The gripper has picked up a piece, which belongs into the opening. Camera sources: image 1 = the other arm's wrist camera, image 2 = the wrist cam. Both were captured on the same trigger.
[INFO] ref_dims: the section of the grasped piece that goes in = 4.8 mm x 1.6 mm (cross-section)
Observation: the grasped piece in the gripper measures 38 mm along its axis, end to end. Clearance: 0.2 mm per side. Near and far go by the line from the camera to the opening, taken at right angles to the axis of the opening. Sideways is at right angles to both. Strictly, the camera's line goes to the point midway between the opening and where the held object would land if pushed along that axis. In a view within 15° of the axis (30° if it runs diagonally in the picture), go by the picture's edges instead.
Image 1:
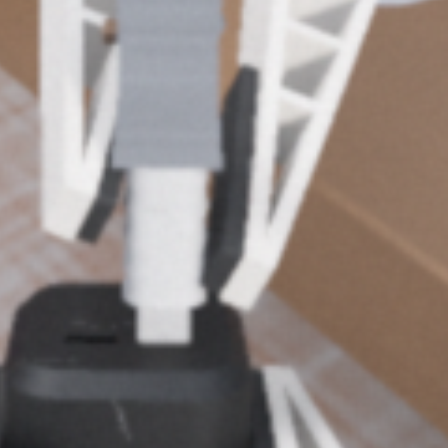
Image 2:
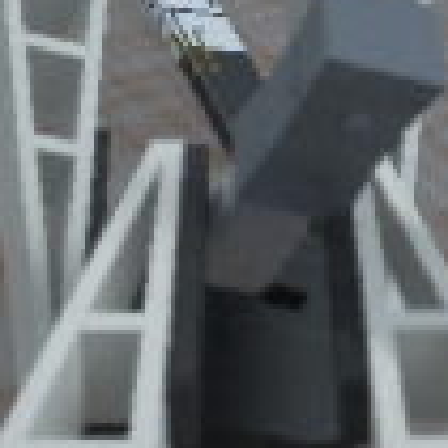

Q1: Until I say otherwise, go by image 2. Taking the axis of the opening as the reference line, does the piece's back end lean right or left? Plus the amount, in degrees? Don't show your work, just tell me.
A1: 0°
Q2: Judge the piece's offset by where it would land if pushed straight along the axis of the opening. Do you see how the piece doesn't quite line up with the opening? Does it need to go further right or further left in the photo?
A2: It needs to go further right.
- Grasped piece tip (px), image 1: (163, 338)
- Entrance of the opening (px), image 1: (91, 337)
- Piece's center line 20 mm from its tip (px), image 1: (166, 137)
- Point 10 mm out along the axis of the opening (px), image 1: (91, 238)
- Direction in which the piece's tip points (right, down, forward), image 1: [-0.01, 0.99, 0.14]
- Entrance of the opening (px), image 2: (283, 296)
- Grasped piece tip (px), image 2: (214, 277)
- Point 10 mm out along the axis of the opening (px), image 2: (325, 241)
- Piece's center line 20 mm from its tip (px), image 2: (295, 159)
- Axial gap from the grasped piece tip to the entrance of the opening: 0.2 mm
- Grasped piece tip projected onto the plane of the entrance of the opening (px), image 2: (213, 278)
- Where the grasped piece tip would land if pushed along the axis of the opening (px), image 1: (163, 340)
